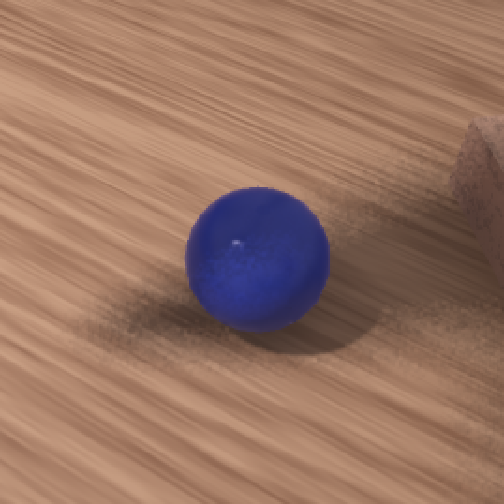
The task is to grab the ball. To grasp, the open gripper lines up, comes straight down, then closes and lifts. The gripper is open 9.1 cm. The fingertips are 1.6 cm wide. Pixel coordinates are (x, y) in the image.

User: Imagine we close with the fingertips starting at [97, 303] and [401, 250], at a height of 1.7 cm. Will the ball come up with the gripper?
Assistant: Yes.
